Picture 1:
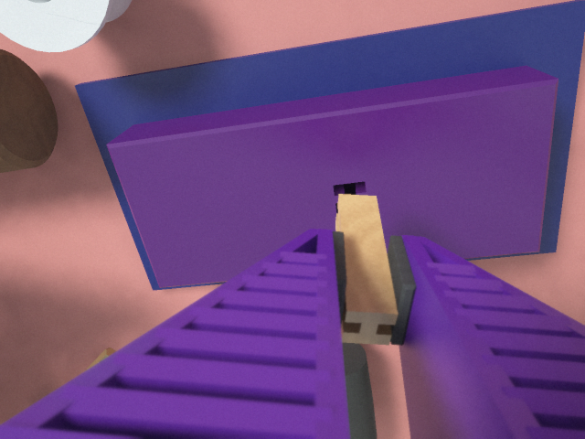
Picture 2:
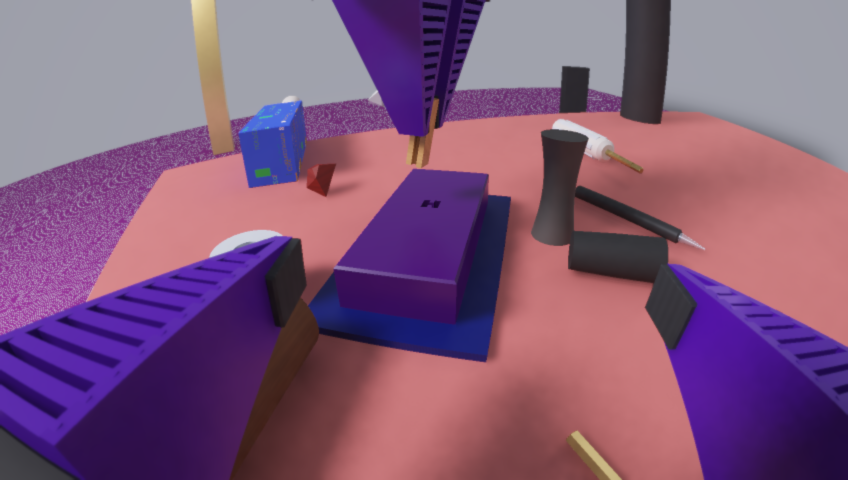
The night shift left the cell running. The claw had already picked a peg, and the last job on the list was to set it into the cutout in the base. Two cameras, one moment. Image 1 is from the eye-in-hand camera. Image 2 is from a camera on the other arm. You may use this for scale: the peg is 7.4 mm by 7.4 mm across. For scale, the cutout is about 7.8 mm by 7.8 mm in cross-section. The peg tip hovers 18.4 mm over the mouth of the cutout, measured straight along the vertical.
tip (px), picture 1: (355, 209)
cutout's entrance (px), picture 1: (350, 197)
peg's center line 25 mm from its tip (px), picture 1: (366, 305)
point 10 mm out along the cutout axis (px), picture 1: (352, 216)
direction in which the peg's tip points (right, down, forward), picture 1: [0.04, -0.62, 0.79]
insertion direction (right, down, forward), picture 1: [0.07, -0.47, 0.88]
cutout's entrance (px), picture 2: (430, 203)
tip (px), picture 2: (417, 163)
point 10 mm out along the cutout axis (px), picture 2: (430, 183)
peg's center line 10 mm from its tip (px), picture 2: (420, 142)
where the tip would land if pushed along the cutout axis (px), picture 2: (418, 202)
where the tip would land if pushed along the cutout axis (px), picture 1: (351, 175)
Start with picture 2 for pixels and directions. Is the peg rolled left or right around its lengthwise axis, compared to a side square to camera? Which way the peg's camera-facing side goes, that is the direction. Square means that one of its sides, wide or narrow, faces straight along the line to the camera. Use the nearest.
left
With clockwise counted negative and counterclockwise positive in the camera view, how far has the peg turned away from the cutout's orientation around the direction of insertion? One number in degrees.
-12°
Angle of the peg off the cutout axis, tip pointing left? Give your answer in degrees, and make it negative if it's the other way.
10
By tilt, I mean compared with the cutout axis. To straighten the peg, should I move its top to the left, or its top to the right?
Top to the left
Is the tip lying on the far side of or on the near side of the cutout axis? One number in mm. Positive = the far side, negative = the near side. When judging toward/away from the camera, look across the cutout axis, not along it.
2.2
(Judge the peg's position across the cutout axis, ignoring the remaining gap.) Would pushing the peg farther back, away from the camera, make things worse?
Yes
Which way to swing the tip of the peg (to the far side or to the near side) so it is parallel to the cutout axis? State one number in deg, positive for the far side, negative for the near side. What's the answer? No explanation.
-3
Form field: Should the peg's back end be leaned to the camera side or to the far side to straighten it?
The back end should be leaned 3° to the far side.
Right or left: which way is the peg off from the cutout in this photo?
It's off to the left.
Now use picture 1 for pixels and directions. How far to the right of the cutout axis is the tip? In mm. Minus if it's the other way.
0.7
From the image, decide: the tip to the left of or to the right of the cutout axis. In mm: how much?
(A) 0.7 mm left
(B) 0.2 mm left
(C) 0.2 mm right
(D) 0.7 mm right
D
